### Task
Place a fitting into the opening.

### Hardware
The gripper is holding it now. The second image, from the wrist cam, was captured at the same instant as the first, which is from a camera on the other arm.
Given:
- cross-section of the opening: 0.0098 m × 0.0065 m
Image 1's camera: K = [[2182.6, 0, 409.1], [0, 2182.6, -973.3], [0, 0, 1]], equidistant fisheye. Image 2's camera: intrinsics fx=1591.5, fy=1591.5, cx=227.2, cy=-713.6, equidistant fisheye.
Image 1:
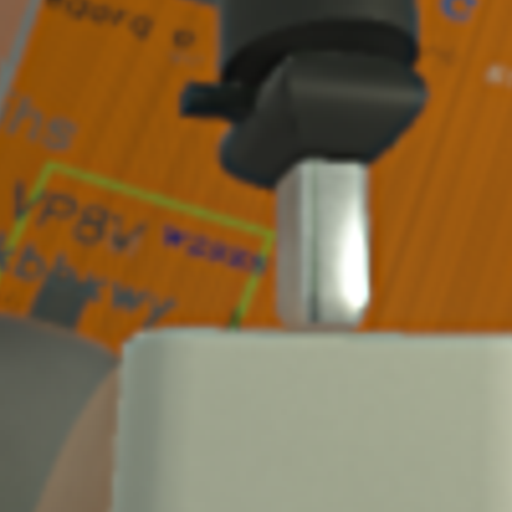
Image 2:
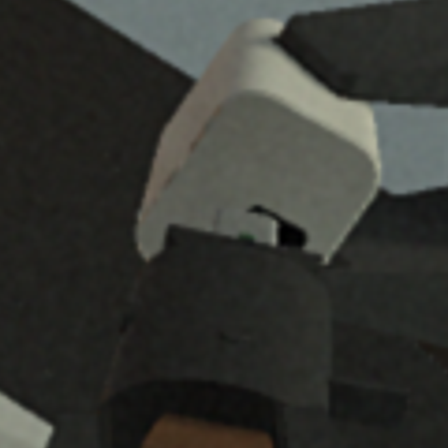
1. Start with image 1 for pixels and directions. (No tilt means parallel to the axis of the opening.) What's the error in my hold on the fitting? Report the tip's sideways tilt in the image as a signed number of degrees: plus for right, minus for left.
3°

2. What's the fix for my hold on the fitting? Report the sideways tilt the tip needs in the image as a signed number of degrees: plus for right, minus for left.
-3°

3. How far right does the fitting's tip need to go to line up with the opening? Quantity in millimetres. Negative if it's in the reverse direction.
-1.1

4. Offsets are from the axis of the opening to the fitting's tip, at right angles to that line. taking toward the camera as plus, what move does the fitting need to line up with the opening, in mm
+4.6 mm

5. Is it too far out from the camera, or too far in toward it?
Too far out from the camera, 4.6 mm.

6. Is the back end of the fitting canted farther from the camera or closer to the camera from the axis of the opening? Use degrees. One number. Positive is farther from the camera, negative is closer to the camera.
0

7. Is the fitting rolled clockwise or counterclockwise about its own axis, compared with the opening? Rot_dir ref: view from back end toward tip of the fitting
counterclockwise

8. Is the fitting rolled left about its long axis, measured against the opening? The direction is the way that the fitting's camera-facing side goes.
no
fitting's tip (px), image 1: (323, 332)
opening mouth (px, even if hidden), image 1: (308, 357)
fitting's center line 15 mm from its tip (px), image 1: (319, 154)
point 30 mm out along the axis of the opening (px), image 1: (321, 0)
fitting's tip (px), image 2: (244, 223)
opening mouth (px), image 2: (270, 235)
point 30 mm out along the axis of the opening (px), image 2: (265, 325)
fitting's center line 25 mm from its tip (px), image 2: (232, 305)
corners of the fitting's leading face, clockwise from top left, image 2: (224, 206), (270, 216), (264, 240), (218, 231)
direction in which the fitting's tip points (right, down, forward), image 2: [0.07, 0.15, 0.99]
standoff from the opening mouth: 3.2 mm
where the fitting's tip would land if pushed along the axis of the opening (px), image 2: (245, 215)
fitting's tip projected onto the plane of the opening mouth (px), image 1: (322, 371)

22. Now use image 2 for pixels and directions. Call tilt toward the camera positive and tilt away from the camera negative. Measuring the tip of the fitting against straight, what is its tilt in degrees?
+3°

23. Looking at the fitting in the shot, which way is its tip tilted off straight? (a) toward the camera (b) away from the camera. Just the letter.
a
